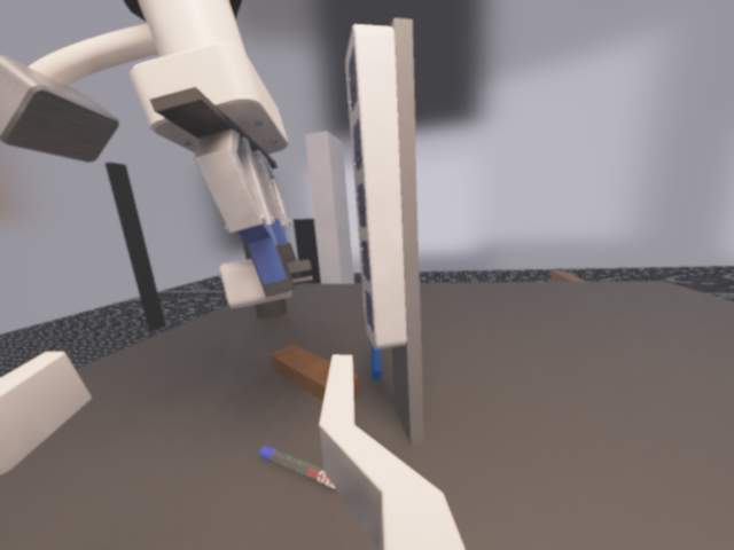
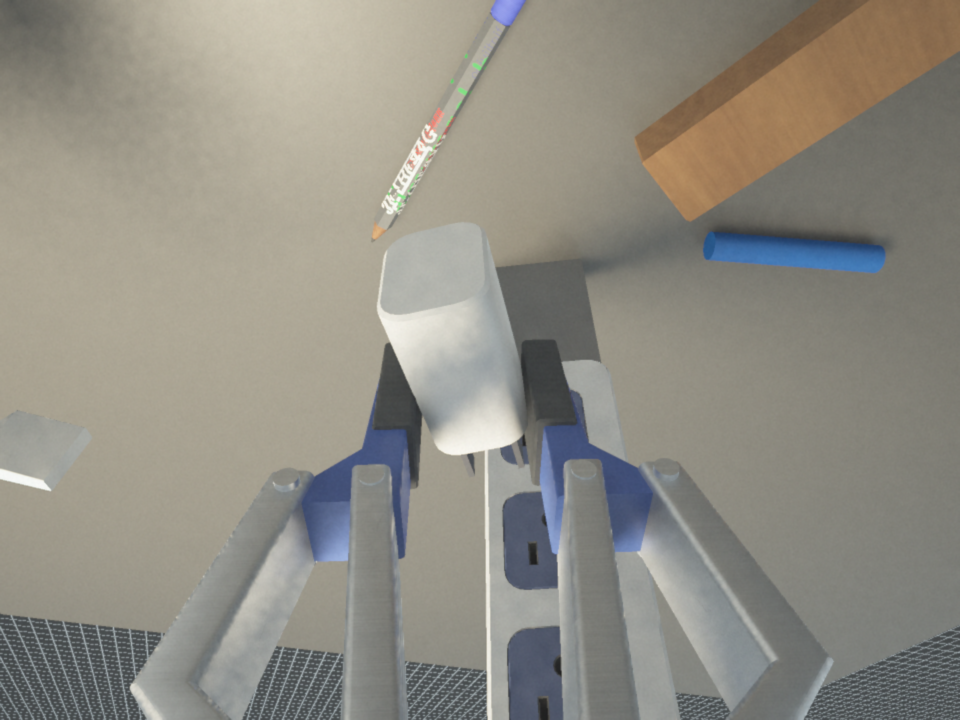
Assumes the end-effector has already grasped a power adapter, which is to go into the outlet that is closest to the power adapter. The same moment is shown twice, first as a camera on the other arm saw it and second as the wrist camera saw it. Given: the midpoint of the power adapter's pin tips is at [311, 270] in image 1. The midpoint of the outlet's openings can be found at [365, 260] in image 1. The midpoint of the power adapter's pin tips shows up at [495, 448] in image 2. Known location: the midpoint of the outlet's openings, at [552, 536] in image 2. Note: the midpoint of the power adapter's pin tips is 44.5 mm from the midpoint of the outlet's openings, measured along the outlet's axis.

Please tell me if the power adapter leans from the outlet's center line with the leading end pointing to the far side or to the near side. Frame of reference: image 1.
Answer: Far side

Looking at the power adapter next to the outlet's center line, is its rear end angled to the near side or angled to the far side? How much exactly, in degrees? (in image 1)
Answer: Near side, 6°

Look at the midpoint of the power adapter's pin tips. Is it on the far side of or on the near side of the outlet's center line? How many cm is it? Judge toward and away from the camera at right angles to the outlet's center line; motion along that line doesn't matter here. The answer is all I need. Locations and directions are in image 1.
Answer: Near side, 1.24 cm

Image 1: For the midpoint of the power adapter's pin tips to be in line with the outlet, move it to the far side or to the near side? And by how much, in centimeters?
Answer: Far side, 1.24 cm

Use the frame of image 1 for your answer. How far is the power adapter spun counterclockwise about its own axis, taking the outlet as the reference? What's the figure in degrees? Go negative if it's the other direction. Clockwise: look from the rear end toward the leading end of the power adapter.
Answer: 3

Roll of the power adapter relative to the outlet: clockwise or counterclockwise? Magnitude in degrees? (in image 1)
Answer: Counterclockwise, 3°

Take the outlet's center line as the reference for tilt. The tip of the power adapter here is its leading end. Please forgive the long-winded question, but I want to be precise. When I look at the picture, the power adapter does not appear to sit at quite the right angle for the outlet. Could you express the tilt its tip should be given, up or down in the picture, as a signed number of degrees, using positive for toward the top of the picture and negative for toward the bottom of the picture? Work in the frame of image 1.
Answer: -5°

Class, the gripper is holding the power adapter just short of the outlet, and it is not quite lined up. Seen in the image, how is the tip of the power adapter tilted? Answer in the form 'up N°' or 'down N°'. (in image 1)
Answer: up 5°

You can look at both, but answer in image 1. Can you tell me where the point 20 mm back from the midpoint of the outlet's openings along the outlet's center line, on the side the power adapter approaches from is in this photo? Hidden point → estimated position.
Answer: [341, 262]

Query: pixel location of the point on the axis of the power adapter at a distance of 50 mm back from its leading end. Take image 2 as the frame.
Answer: [443, 296]

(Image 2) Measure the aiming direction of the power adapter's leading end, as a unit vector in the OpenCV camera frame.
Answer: [0.23, 0.72, 0.65]

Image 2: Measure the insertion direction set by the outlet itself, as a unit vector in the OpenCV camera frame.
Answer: [0.13, 0.69, 0.71]

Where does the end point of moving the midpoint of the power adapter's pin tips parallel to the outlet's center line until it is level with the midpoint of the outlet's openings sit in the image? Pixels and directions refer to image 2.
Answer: [510, 533]

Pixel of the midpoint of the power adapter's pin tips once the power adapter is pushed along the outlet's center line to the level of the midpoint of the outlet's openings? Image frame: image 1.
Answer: [368, 265]

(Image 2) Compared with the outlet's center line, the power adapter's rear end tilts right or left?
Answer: Left

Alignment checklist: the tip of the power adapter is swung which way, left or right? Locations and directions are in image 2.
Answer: right
